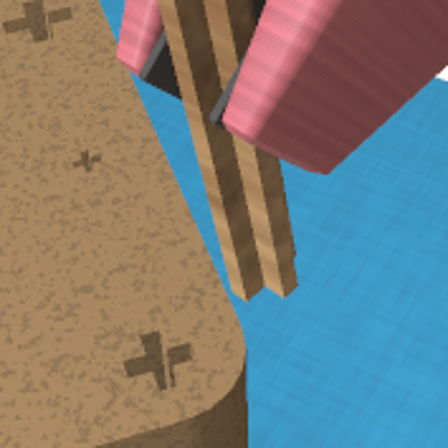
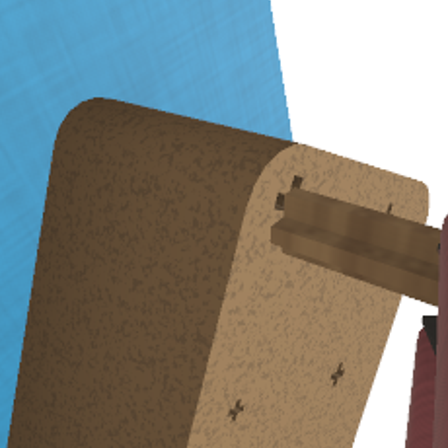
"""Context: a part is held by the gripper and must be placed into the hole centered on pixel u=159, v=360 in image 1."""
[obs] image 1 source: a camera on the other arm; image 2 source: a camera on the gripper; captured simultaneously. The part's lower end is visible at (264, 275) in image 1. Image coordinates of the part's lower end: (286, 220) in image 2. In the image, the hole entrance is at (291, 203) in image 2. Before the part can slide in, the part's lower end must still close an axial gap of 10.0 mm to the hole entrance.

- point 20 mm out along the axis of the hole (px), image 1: (146, 261)
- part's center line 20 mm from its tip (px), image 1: (242, 169)
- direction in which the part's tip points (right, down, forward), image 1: [0.12, 0.66, 0.74]
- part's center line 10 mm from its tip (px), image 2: (352, 241)
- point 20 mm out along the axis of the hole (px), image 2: (396, 236)
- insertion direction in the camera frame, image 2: [-0.76, -0.34, 0.55]
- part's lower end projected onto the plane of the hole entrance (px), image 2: (234, 202)
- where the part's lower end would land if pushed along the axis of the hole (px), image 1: (264, 322)
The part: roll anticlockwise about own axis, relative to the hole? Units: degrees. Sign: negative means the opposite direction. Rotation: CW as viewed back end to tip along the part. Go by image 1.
26
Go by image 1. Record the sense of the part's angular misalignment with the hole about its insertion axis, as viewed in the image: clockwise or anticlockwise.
anticlockwise
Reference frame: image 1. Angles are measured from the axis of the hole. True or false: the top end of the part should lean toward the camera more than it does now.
False
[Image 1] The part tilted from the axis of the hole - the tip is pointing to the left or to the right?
right
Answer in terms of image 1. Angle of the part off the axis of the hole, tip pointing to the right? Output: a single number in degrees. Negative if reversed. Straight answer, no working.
8
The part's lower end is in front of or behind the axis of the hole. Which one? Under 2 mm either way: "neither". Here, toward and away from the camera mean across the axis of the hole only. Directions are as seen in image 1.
behind
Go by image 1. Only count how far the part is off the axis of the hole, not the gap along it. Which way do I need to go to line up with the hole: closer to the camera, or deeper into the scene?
Closer to the camera.
